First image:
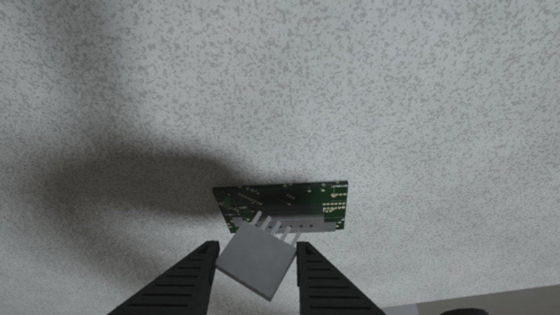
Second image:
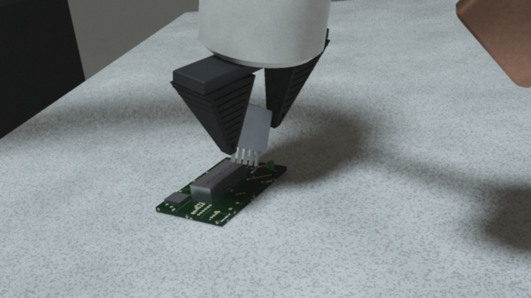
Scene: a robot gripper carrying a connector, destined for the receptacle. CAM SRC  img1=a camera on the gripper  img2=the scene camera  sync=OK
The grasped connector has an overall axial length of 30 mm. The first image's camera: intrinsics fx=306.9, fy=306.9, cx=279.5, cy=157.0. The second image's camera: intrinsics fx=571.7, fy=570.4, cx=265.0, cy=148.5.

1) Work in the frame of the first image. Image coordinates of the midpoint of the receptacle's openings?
[290, 227]
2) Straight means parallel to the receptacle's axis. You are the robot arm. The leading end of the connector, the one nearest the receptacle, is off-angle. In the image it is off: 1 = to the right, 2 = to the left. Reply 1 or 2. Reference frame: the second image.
2
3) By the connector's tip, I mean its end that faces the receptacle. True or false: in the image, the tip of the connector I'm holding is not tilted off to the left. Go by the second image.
False
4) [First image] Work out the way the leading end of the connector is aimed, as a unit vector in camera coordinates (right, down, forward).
[0.50, -0.68, 0.53]
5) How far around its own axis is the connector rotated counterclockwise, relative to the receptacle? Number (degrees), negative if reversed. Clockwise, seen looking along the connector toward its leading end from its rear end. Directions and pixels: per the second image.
-5
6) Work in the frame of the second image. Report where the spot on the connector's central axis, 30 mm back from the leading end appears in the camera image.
[253, 106]
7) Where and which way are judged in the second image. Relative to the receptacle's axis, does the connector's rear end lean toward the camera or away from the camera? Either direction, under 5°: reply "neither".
Away
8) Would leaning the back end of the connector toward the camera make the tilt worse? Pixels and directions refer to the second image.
No
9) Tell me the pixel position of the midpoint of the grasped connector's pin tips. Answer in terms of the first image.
[279, 222]
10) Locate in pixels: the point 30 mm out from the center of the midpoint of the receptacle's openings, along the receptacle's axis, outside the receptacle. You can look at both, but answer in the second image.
[211, 119]
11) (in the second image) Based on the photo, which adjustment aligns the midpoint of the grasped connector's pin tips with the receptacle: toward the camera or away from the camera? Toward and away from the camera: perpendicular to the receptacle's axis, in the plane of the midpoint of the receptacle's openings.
Away
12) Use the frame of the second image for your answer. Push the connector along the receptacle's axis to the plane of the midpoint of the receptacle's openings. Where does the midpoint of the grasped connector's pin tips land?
[245, 174]
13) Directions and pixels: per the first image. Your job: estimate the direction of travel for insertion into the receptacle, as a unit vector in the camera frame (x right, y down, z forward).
[0.02, -0.74, 0.68]
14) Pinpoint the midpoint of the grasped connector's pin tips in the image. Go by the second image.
[244, 164]
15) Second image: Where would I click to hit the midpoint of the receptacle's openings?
[218, 173]
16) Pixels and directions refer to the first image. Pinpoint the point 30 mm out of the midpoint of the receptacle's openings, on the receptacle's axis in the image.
[291, 289]
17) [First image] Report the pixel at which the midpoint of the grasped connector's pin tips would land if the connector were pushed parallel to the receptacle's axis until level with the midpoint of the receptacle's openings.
[279, 211]
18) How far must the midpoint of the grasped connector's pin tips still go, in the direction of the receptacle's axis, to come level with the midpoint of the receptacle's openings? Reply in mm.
5.5 mm
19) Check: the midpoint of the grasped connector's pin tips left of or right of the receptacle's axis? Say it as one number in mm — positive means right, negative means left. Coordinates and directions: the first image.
-5.2
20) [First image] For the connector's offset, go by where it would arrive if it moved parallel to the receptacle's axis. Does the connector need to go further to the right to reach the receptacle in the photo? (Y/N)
Y
